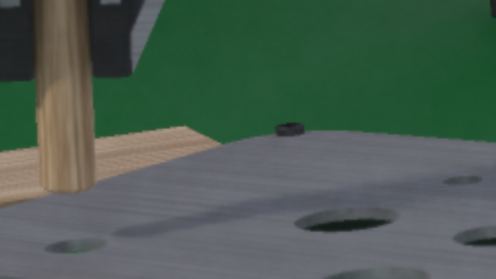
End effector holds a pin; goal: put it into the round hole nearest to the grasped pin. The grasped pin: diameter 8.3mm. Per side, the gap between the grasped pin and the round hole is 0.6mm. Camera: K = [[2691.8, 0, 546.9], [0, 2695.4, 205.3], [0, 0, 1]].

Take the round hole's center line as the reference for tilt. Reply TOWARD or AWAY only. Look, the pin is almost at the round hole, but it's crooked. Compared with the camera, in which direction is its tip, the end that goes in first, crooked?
AWAY
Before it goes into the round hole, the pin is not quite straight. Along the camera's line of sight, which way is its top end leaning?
Toward the camera
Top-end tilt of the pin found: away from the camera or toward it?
The top end is tilted 4° toward the camera.
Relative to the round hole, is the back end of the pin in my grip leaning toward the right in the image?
Yes
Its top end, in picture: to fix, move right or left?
left
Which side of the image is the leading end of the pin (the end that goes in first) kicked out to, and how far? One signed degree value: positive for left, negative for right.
3°
